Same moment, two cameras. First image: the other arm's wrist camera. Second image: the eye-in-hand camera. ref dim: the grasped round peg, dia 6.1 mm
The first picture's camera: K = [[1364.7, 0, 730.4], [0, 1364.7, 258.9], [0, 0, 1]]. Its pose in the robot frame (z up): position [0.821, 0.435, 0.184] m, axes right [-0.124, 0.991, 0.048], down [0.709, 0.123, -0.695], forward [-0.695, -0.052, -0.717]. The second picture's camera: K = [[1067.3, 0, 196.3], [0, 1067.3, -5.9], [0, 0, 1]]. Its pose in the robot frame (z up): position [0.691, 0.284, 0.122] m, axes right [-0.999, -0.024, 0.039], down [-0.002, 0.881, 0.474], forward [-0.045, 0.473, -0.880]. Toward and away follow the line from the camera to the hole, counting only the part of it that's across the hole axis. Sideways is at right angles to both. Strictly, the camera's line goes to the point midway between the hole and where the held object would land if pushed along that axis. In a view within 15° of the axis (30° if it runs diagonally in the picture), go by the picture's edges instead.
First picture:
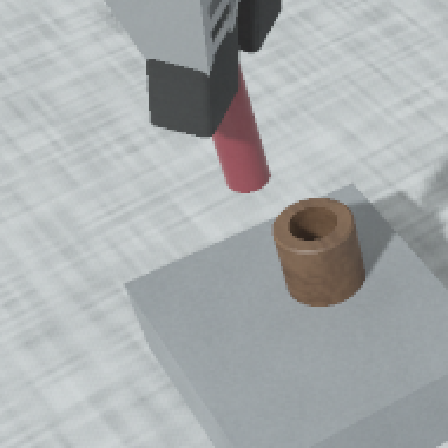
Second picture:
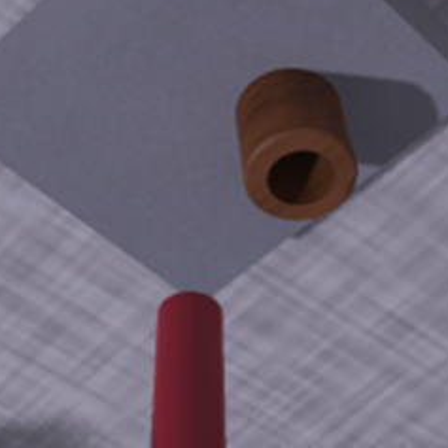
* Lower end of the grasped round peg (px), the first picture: [248, 179]
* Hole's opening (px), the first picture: [313, 223]
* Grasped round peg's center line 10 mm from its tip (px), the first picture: [233, 127]
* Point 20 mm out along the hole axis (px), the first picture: [289, 127]
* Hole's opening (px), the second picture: [301, 178]
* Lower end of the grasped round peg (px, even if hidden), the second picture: [190, 312]
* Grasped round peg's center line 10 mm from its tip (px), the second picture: [188, 400]
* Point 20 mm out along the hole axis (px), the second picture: [327, 311]
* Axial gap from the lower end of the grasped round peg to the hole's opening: 21.0 mm
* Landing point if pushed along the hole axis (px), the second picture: [183, 170]
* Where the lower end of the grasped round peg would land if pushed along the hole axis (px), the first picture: [277, 281]
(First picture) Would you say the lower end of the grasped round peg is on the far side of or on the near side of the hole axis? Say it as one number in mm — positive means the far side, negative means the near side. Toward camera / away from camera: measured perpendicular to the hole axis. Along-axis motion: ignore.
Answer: -10.8
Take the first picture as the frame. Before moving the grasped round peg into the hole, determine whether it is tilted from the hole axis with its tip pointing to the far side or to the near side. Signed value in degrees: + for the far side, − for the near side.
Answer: +2.5
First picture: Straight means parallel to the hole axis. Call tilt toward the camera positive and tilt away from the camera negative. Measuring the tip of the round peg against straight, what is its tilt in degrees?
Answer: -2.5°
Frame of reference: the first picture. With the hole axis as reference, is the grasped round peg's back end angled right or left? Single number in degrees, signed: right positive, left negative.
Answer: -0.6
